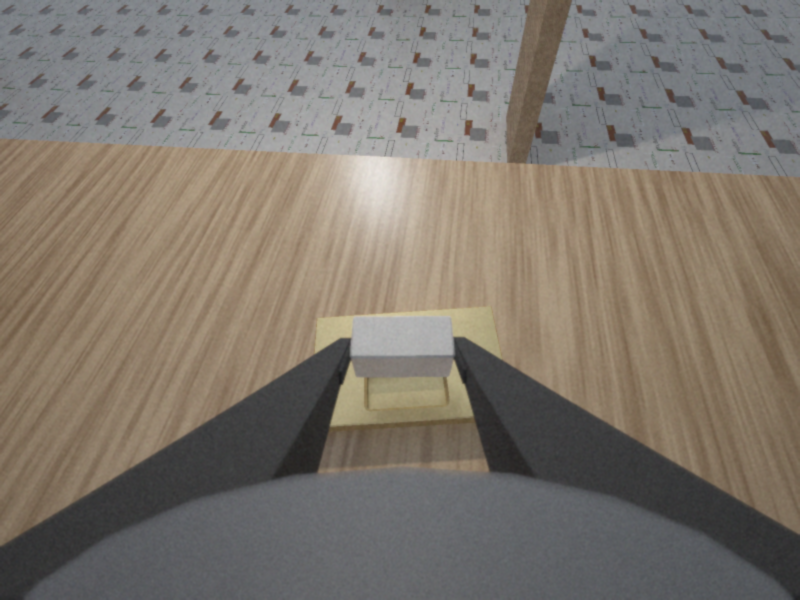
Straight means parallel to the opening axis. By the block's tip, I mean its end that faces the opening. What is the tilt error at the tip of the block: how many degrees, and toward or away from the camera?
2° toward the camera
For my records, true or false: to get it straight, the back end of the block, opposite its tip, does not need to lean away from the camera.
True
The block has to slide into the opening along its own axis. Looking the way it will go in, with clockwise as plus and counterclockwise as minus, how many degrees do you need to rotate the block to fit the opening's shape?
-3°
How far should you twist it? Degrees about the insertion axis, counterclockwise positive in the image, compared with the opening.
+3
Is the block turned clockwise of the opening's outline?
Yes.
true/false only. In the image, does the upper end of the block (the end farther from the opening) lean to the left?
false
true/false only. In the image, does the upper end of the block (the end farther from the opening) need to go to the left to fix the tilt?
true
